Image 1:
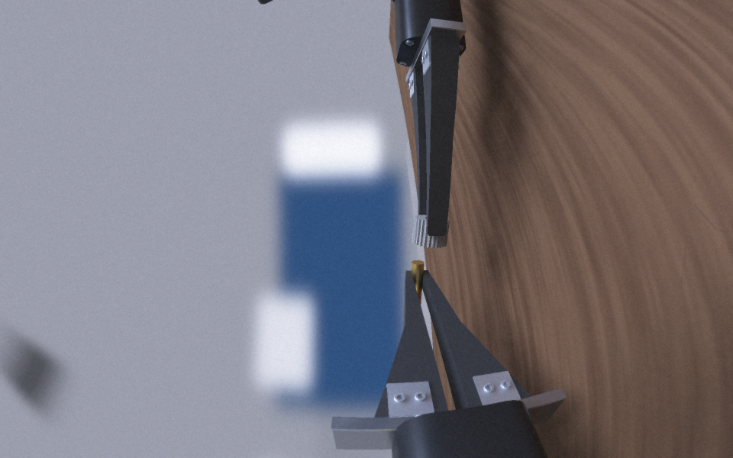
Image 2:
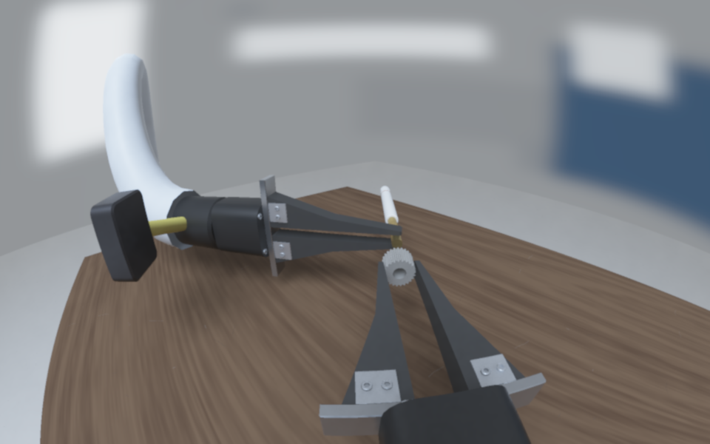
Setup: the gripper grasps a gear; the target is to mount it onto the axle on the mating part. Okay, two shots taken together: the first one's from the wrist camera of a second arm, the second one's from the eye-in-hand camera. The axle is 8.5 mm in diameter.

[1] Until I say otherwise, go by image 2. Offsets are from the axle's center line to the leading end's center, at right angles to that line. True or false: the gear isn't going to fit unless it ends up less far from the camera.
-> True
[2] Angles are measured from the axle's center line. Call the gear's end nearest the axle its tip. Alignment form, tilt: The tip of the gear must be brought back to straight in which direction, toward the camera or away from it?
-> The tip must be brought back 4° away from the camera.
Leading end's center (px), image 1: (429, 242)
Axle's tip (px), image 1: (418, 262)
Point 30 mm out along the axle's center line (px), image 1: (420, 218)
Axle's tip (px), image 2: (397, 244)
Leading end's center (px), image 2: (397, 260)
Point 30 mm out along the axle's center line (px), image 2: (401, 263)
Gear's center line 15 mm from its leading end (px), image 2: (399, 272)
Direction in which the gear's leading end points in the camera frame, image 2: [0.04, -0.43, 0.90]
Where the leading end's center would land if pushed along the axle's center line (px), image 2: (395, 251)
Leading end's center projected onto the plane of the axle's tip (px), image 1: (427, 262)
